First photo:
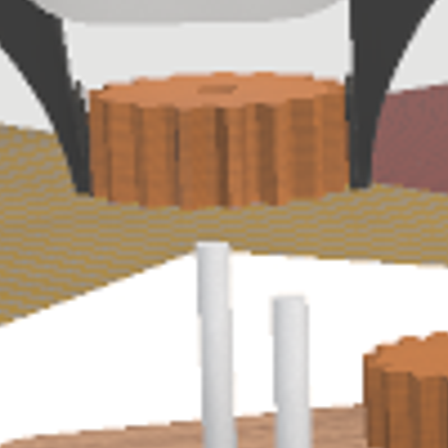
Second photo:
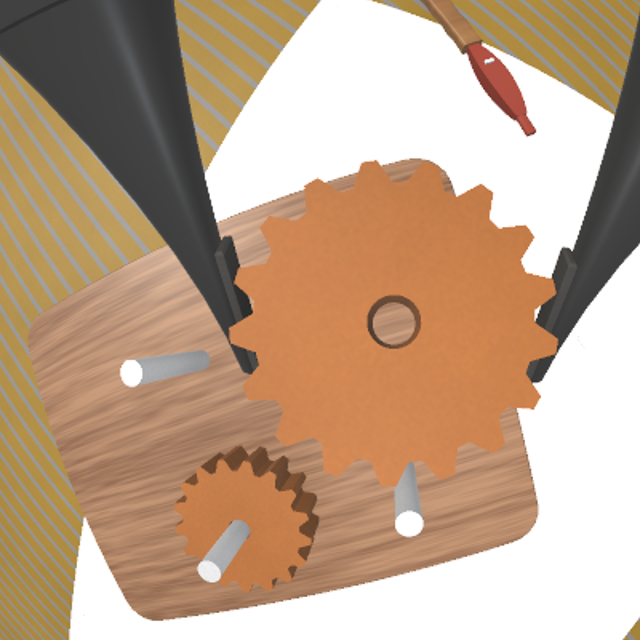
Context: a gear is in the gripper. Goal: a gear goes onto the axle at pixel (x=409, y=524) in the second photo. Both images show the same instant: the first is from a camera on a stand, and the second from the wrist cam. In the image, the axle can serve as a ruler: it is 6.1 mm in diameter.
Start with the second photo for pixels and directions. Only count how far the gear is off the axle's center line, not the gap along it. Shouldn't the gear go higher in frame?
No
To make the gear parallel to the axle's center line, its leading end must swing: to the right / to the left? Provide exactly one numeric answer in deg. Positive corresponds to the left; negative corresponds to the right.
0
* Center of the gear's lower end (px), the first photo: [220, 187]
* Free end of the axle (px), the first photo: [212, 244]
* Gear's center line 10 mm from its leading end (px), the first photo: [217, 125]
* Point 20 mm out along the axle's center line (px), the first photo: [208, 130]
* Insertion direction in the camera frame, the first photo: [0.03, 0.92, 0.38]
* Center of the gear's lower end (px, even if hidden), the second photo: [393, 323]
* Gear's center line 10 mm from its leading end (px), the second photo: [394, 322]
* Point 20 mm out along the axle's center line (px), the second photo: [413, 570]
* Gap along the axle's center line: 17.3 mm
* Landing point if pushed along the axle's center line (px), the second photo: [393, 325]
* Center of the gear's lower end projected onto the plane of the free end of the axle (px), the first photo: [224, 291]
